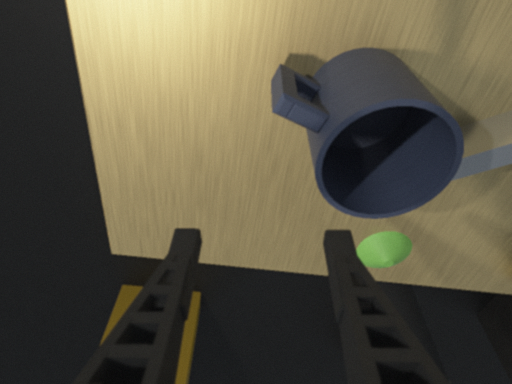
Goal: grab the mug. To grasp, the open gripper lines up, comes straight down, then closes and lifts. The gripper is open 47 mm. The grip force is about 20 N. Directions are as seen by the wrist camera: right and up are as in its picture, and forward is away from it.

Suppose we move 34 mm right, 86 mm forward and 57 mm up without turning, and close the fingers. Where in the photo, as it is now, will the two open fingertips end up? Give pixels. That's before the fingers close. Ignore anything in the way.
(276, 129) and (350, 129)

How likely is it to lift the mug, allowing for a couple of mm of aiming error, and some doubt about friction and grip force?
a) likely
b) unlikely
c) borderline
a
